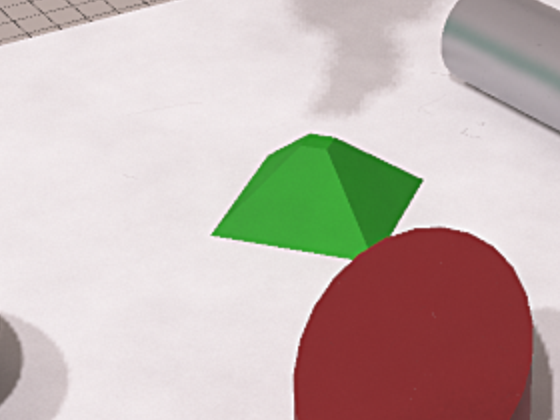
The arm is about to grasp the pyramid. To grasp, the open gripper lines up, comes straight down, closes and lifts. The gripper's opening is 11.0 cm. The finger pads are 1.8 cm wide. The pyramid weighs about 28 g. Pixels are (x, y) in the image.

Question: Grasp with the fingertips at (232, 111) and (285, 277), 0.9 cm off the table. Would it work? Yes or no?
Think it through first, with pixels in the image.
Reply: Way in: clear.
The fingers overlap it by 1.1 cm from their tips.
They meet a corner or a slope.
That's too steep for friction to hold.
Answer: No
